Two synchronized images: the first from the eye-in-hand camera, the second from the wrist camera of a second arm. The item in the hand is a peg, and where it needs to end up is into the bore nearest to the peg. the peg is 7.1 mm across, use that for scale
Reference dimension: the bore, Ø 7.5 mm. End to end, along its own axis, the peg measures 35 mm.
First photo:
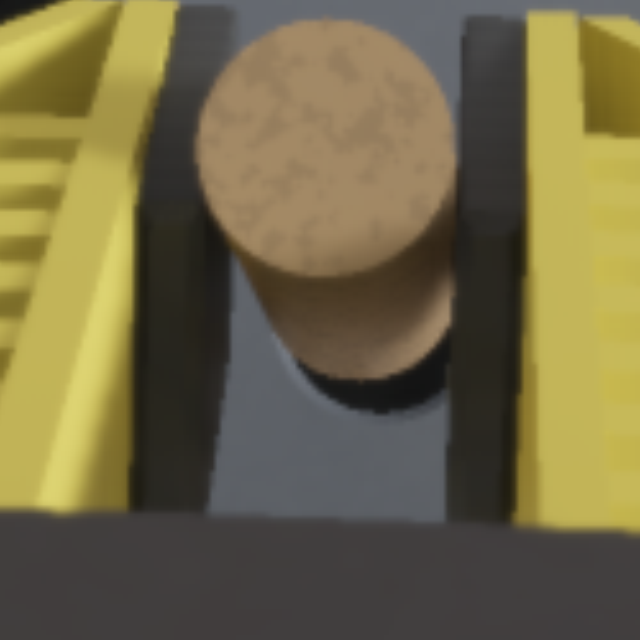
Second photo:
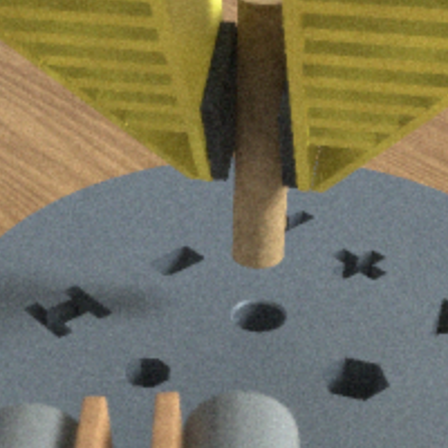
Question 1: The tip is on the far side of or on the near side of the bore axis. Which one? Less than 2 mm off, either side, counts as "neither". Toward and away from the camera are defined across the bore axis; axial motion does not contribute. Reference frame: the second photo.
neither
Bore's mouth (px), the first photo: (381, 312)
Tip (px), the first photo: (359, 278)
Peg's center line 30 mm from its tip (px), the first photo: (331, 169)
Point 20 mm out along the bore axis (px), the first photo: (372, 257)
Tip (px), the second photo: (257, 254)
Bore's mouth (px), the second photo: (258, 315)
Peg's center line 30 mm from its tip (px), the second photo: (266, 36)
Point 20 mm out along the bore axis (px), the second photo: (265, 190)
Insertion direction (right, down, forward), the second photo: [0.04, 0.72, 0.69]
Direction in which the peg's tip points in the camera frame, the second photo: [0.05, 0.72, 0.69]
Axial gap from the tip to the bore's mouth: 10.0 mm
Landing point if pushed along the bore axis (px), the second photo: (254, 313)
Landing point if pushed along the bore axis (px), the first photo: (364, 305)

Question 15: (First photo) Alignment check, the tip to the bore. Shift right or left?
Right

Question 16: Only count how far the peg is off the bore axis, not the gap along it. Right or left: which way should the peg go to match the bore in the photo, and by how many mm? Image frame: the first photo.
Right, 0.6 mm
